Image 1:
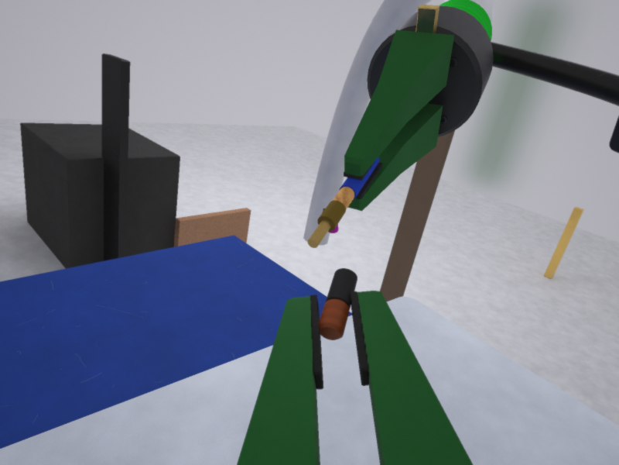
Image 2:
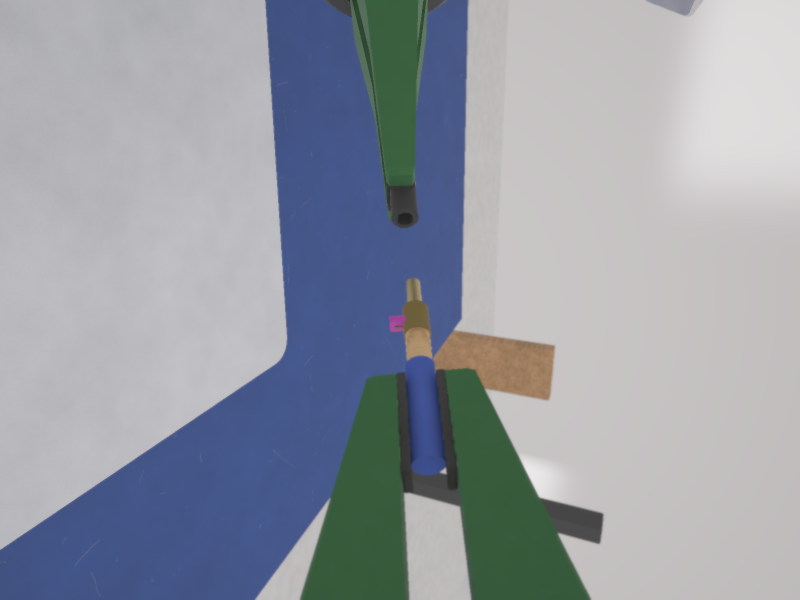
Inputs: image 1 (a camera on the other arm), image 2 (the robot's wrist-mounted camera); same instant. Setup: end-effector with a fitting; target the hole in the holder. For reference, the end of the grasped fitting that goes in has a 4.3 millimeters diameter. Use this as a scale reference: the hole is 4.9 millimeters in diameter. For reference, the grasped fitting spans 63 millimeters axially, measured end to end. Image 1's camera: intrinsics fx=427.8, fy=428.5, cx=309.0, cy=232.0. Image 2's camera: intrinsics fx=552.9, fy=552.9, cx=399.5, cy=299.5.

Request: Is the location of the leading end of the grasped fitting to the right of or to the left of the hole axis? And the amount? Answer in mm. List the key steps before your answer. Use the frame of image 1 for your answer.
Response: Tip at [312, 243], hole at [346, 275]
Gap along the axis ≈ 12.1 mm
Pushed straight in, it lands at [303, 267]
Its miss has a component of 43.3 px to the left
Scale that way ≈ 2.93 px/mm
Offset = 43.3 / 2.93 = 14.8 mm
Answer: Left, 14.8 mm

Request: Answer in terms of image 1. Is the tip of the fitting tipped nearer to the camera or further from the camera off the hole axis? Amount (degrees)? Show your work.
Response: Tip at [312, 243]
30 mm back along its center line: [344, 197]
If it were straight, that would be at [331, 196]
The difference has a component of 3.1 px nearer to the camera
At about 1.91 px/mm, that's 3.1 / 1.91 = 1.6 mm
Its tail end leans asin(1.6 / 30) = 3° that way, so its tip points further from the camera
Answer: Further, 3°

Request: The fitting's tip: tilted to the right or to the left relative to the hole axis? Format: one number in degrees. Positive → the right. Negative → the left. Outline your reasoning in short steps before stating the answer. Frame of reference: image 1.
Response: Tip at [312, 243]
30 mm back along its center line: [344, 197]
If it were straight, that would be at [331, 196]
The difference has a component of 12.9 px to the right
At about 2.42 px/mm, that's 12.9 / 2.42 = 5.3 mm
Its tail end leans asin(5.3 / 30) = 10° that way, so its tip points to the left
Answer: -10

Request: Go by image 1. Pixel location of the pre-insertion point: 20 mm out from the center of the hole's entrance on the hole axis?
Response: [357, 237]

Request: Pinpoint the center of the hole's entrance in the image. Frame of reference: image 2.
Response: [405, 219]

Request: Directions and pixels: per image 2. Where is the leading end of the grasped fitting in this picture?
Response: [412, 283]

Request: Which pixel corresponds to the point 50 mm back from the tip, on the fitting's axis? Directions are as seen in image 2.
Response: [424, 417]

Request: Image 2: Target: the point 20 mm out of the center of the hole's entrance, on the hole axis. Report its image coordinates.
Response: [408, 270]

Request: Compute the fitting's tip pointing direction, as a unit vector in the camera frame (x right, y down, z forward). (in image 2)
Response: [-0.04, -0.66, 0.75]

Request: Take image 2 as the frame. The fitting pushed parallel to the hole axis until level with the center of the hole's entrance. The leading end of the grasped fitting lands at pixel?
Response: [410, 253]
